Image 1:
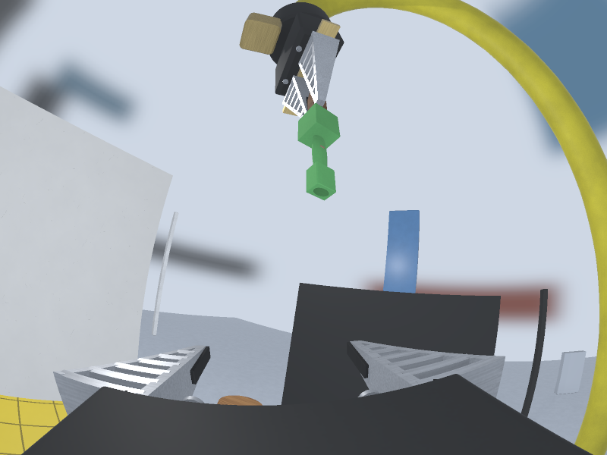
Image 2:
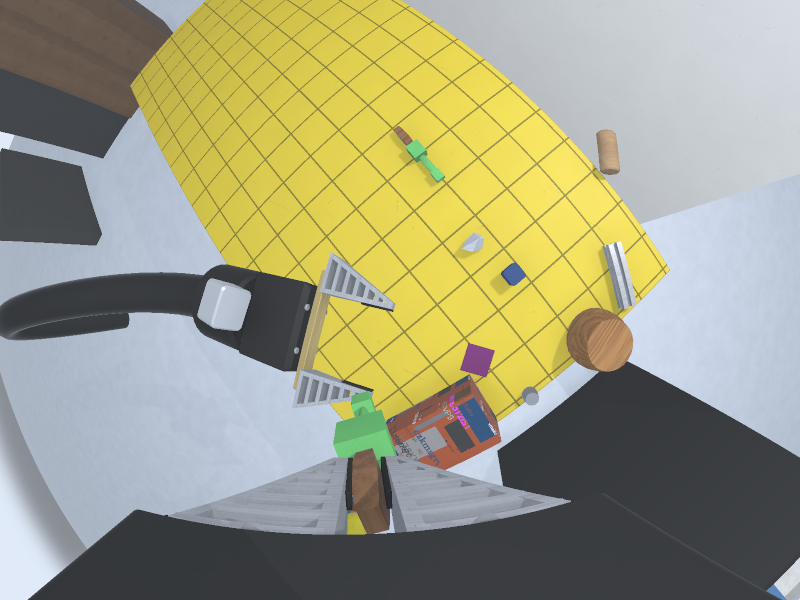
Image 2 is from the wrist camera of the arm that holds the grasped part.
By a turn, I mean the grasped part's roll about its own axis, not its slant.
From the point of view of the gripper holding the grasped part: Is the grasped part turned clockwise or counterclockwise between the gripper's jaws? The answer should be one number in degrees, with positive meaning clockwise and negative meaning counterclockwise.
-16

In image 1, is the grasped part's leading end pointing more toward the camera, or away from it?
toward

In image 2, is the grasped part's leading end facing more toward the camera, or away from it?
away
